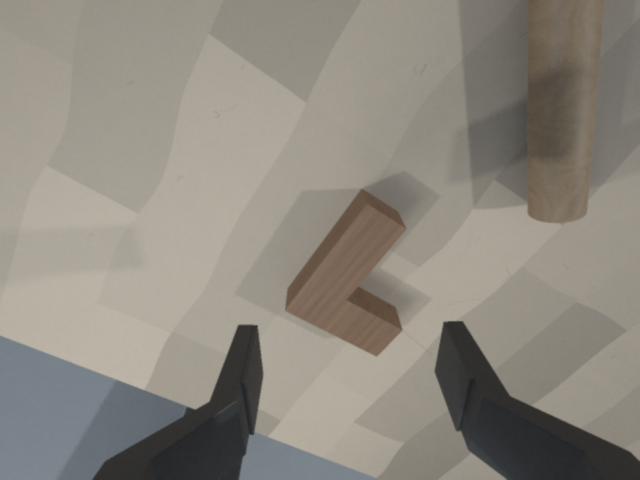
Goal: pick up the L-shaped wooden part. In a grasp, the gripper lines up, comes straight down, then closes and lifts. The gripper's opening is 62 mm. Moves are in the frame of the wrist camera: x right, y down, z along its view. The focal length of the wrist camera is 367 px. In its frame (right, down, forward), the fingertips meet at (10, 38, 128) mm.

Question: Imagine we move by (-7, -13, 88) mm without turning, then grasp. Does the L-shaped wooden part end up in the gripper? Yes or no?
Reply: Yes

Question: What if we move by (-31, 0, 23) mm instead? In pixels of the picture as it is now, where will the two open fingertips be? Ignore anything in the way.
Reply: (194, 333) and (344, 330)

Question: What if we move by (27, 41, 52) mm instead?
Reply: (332, 400) and (457, 398)

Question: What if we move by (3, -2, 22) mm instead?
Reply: (276, 328) and (427, 325)

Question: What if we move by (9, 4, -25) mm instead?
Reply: (278, 390) and (499, 386)

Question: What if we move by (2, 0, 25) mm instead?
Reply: (275, 332) and (423, 329)

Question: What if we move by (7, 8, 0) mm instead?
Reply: (279, 373) and (457, 370)

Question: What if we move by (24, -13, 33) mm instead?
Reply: (328, 298) and (469, 295)
